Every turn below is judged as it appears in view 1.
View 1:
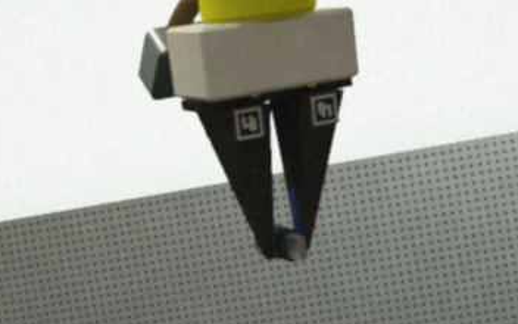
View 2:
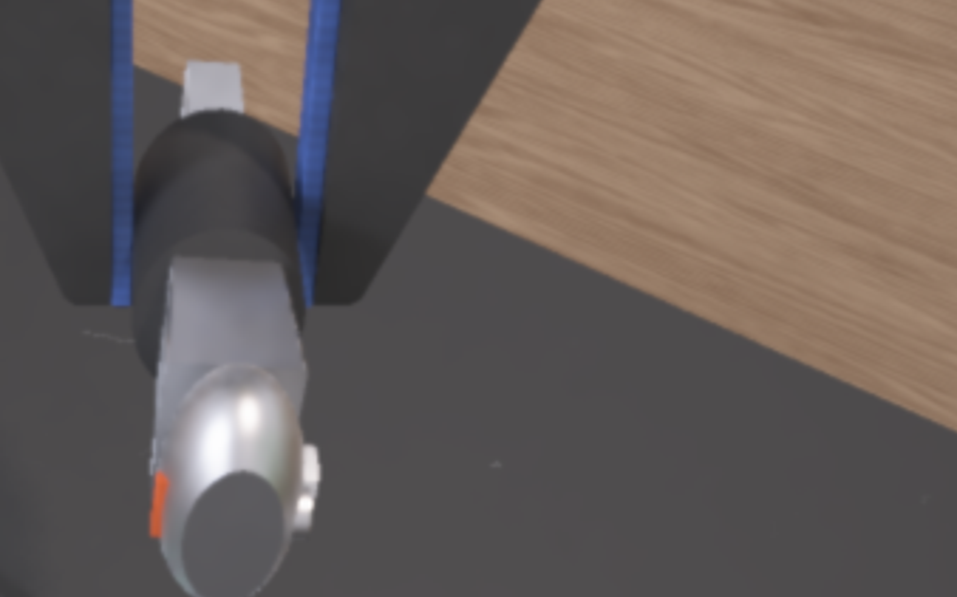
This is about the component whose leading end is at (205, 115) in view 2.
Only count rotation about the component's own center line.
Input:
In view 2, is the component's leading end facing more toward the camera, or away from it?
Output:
away

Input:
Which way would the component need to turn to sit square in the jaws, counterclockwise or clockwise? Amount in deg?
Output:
clockwise, 4.2 degrees
